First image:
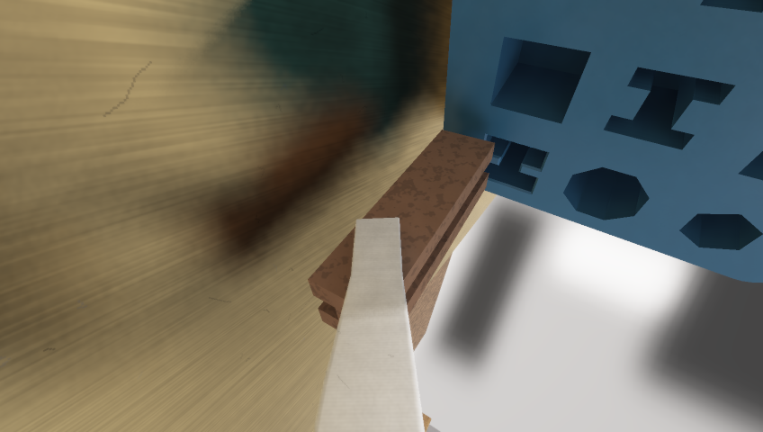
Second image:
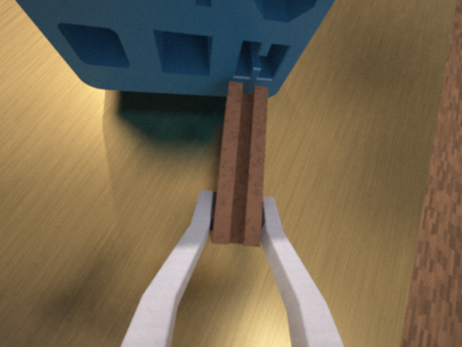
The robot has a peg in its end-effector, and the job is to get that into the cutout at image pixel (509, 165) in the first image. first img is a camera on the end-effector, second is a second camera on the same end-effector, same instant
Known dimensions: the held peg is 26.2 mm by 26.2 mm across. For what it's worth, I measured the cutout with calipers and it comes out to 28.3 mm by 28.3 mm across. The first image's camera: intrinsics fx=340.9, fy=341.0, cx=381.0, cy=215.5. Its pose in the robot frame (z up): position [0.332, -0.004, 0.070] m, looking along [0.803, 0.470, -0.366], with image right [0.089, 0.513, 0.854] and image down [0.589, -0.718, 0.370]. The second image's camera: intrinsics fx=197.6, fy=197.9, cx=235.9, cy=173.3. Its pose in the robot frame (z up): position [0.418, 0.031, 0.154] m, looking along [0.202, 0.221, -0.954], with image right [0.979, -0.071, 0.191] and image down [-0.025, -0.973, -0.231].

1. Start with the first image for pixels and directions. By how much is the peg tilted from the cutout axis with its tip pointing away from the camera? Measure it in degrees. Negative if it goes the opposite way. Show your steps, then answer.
Tip at (464, 159)
50 mm back along its center line: (418, 222)
If it were straight, that would be at (418, 233)
The difference has a component of 9.1 px towards the camera
At about 1.2 px/mm, that's 9.1 / 1.2 = 7.6 mm
Its rear end leans asin(7.6 / 50) = 9° that way, so its tip points away from the camera
Answer: +9

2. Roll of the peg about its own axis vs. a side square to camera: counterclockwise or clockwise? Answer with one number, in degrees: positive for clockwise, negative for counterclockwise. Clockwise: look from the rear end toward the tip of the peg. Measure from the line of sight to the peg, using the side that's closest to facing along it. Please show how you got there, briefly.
Across its tip, its midline runs from (440, 152) to (490, 166)
Square to the camera, that would run from (442, 144) to (486, 174)
So it's rolled about 23° counterclockwise
Answer: -23

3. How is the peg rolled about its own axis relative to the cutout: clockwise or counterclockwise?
Counterclockwise

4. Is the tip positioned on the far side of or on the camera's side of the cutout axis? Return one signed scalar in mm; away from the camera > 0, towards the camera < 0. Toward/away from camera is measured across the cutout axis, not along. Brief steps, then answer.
The first image: tip at (464, 159), cutout at (509, 165)
The second image: tip at (245, 96), cutout at (259, 63)
Let g be the gap along the axis, d the offset away from the first image's camera, and s the offset to the right in the first image
s ≈ -20.7 mm
In the first image it looks 5.7 mm out along the axis: 0.7 g + 0.71 d + 0.06 s = 5.7
In the second image it looks -12.6 mm across the axis (right is positive): 0.82 d + 0.57 s = -12.6
Solving: g = 10.9 mm, d = -1.0 mm
Answer: -1.0
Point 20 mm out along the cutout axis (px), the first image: (495, 192)
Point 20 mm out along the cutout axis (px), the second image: (262, 90)
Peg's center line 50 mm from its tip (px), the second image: (240, 162)
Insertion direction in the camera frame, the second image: [-0.07, -0.97, 0.22]
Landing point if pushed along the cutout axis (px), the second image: (244, 83)
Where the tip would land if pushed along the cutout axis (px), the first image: (472, 145)
